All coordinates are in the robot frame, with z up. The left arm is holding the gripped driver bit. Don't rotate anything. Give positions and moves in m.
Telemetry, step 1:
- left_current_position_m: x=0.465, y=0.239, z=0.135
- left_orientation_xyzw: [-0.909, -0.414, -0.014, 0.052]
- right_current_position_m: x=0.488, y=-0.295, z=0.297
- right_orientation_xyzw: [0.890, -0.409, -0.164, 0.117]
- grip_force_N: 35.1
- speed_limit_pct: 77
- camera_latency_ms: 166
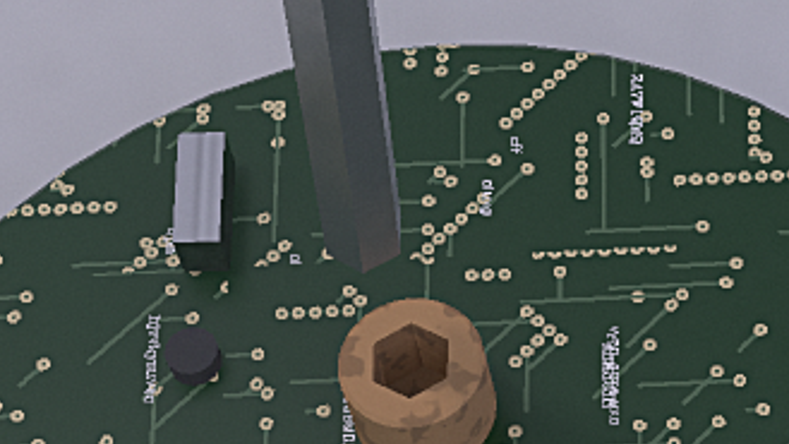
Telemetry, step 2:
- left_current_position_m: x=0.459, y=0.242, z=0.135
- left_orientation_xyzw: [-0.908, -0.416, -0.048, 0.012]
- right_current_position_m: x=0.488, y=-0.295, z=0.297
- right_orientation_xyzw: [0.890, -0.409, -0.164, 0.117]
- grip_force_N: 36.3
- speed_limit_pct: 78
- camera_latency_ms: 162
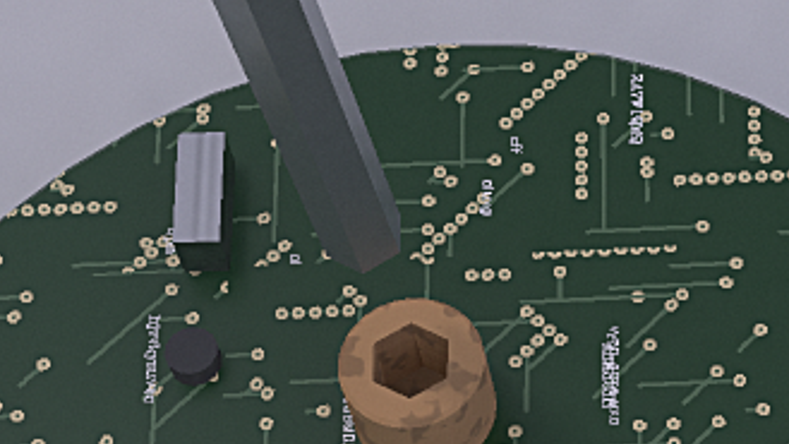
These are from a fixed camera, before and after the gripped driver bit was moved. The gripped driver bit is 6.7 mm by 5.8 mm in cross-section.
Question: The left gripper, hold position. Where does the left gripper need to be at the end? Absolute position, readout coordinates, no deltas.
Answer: x=0.459, y=0.242, z=0.135
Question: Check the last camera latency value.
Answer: 162 ms
